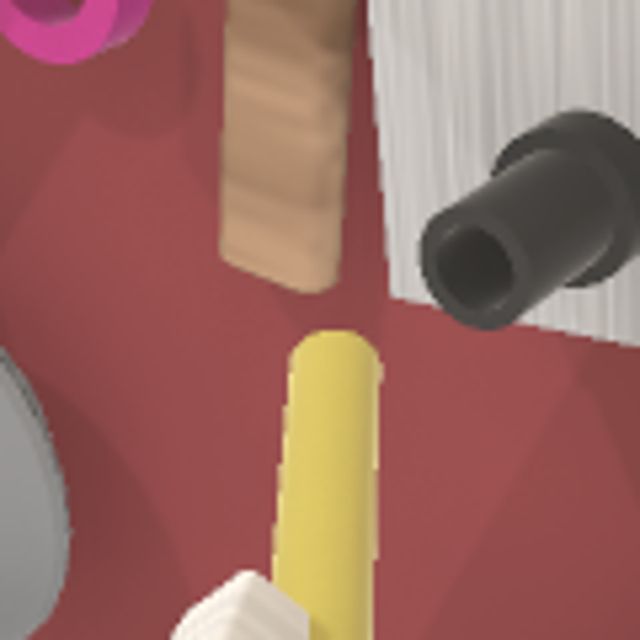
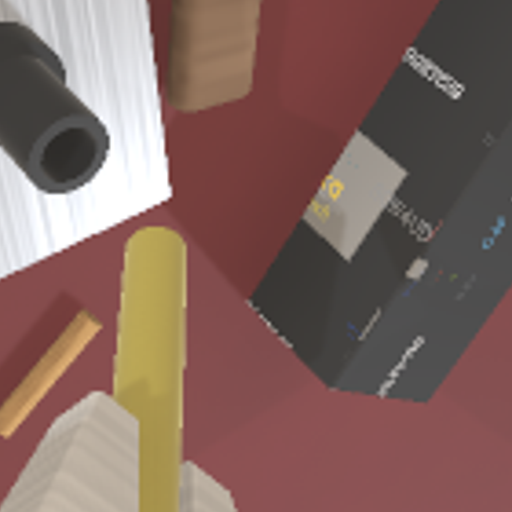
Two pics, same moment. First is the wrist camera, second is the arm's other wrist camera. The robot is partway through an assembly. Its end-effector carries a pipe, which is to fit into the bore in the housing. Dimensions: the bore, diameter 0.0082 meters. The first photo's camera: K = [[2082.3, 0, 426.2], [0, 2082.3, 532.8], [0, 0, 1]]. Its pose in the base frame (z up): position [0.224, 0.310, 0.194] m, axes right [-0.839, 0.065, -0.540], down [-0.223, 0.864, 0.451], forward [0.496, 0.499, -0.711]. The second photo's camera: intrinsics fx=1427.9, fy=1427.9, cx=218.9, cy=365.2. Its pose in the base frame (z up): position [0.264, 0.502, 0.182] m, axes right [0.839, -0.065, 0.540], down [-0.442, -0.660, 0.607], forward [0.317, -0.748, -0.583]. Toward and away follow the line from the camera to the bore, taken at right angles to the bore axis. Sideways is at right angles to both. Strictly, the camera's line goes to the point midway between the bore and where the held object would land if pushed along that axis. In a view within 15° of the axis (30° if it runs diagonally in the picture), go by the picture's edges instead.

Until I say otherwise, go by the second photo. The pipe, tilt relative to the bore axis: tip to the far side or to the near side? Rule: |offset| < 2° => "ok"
Far side
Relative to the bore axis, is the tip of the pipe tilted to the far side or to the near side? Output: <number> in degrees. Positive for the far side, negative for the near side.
24
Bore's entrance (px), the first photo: (474, 269)
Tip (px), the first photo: (335, 367)
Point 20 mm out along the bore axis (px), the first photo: (348, 356)
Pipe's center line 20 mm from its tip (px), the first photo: (326, 520)
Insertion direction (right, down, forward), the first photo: [0.54, -0.45, 0.71]
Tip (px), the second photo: (156, 252)
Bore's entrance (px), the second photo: (69, 155)
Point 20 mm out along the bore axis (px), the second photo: (148, 241)
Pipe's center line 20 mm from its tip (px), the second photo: (150, 357)
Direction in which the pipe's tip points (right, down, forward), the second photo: [0.00, -0.63, 0.77]
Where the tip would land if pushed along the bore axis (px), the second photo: (67, 155)
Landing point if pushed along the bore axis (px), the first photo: (476, 269)
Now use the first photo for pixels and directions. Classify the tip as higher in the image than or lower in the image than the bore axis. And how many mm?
0.2 mm lower
